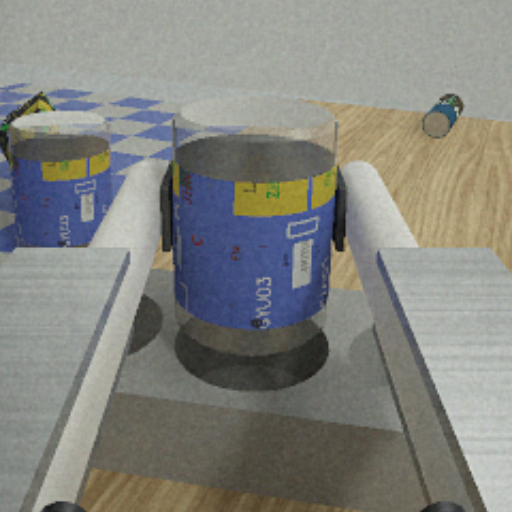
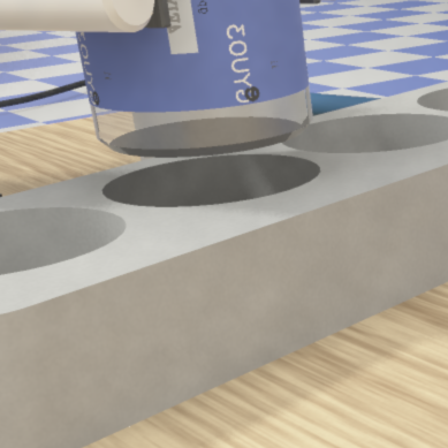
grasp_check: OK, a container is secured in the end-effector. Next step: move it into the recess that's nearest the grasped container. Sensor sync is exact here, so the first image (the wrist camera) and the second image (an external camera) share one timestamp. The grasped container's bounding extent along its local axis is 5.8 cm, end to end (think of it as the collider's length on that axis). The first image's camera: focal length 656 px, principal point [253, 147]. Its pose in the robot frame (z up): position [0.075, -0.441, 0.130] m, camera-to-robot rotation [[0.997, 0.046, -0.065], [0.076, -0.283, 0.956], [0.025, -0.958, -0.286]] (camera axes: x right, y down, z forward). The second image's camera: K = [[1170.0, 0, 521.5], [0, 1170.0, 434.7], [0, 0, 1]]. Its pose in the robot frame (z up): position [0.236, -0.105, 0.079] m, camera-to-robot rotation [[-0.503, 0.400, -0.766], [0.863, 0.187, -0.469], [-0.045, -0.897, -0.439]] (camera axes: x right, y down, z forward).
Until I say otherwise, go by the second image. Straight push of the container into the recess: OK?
Yes. It's lined up and straight, so guide it straight in.
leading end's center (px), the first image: [250, 315]
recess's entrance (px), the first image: [251, 342]
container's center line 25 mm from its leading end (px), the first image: [252, 232]
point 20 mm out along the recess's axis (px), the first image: [253, 278]
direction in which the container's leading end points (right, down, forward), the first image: [-0.02, 0.96, 0.28]
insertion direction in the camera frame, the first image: [-0.03, 0.96, 0.29]
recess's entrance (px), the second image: [213, 178]
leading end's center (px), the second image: [208, 135]
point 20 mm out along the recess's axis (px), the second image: [196, 76]
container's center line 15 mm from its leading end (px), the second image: [195, 57]
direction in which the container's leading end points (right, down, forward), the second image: [0.04, 0.90, 0.44]
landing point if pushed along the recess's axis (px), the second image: [214, 177]
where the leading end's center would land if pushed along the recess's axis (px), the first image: [249, 342]
